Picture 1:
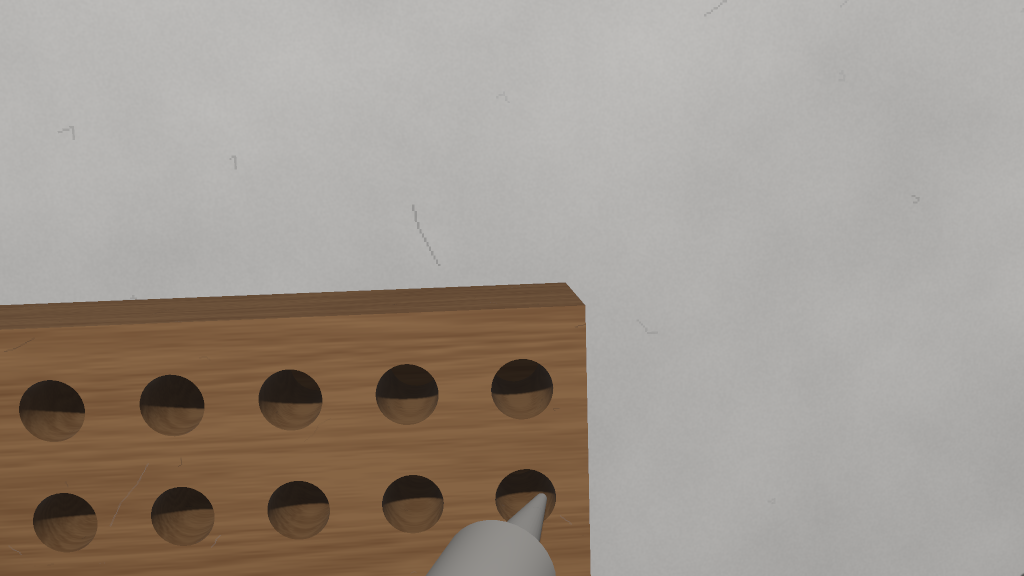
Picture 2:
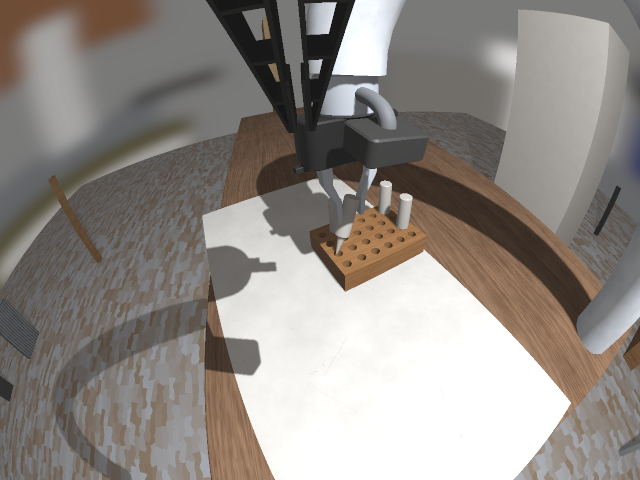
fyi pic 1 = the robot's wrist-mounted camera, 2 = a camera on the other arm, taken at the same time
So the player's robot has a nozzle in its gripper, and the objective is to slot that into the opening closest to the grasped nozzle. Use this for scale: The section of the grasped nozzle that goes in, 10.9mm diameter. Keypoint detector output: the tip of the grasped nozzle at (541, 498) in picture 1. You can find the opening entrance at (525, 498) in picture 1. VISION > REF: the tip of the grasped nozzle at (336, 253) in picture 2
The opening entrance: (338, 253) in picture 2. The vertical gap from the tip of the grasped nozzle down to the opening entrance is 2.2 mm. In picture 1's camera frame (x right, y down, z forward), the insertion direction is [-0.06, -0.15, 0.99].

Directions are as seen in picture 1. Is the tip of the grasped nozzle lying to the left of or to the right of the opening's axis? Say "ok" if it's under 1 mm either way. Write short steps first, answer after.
Tip at (541, 498), opening at (525, 498)
Gap along the axis ≈ 2.2 mm
Pushed straight in, it lands at (540, 494)
Its miss has a component of 15.4 px to the right
Scale that way ≈ 5.01 px/mm
Offset = 15.4 / 5.01 = 3.1 mm
Final answer: Right

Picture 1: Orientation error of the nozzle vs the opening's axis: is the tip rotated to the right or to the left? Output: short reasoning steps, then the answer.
Tip at (541, 498)
20 mm back along its center line: (515, 546)
If it were straight, that would be at (552, 544)
The difference has a component of 36.6 px to the left
At about 5.77 px/mm, that's 36.6 / 5.77 = 6.3 mm
Its rear end leans asin(6.3 / 20) = 18° that way, so its tip points to the right
Final answer: Right
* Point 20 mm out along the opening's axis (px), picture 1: (533, 543)
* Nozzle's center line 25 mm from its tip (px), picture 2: (341, 237)
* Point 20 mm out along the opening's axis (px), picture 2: (337, 242)
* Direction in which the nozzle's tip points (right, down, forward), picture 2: [-0.20, 0.84, 0.51]
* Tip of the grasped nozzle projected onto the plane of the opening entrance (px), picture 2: (336, 254)

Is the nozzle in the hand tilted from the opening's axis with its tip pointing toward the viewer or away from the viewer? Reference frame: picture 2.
Toward

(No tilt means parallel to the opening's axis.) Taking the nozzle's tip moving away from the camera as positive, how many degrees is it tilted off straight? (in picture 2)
-10°
